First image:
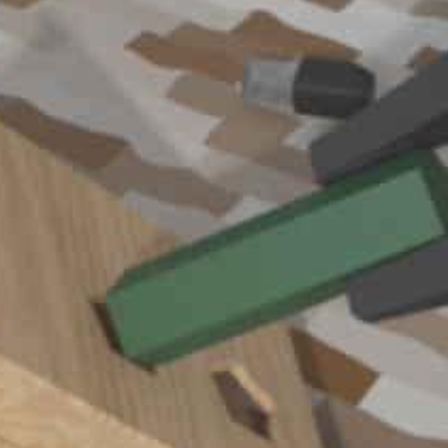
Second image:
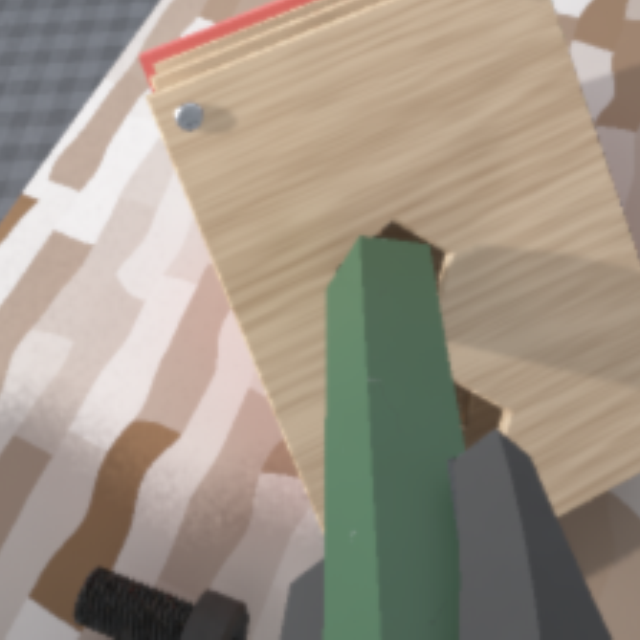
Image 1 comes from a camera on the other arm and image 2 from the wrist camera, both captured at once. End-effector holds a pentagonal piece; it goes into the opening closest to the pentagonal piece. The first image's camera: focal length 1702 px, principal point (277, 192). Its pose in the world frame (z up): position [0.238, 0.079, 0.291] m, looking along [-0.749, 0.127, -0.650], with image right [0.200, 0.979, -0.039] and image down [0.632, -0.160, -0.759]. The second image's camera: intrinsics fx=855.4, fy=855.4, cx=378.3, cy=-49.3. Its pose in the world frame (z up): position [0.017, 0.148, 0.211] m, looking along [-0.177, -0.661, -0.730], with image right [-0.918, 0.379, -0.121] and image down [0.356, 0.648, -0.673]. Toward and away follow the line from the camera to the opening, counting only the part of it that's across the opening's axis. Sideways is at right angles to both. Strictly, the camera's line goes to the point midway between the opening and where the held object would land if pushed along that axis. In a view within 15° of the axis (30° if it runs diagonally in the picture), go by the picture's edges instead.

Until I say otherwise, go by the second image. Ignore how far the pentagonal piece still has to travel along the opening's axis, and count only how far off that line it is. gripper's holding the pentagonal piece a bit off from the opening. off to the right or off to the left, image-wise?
to the left
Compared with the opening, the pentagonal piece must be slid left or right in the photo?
Right
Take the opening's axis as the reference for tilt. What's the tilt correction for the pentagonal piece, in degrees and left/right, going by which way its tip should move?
14° left
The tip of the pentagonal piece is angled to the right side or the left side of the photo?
It is angled to the right side.
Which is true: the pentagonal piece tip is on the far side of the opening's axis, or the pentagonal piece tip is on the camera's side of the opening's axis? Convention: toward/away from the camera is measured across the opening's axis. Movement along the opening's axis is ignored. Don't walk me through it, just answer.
camera's side
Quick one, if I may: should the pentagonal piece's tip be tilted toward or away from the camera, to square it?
Away
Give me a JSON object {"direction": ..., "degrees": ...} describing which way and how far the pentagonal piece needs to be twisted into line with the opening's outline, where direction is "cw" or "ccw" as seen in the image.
{"direction": "cw", "degrees": 25}
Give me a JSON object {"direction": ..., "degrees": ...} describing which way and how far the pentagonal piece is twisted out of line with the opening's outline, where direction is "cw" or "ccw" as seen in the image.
{"direction": "ccw", "degrees": 25}
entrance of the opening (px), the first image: (130, 332)
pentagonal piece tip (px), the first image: (135, 320)
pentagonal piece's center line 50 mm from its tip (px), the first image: (370, 226)
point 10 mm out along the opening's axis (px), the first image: (167, 300)
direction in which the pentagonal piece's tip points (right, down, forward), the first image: [-0.85, 0.36, 0.38]
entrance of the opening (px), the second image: (396, 280)
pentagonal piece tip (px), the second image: (385, 280)
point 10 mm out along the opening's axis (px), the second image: (410, 306)
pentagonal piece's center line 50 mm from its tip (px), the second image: (412, 576)
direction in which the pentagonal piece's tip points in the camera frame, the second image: [-0.05, -0.30, 0.95]
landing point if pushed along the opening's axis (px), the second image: (380, 270)
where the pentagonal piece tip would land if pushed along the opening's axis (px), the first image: (120, 333)
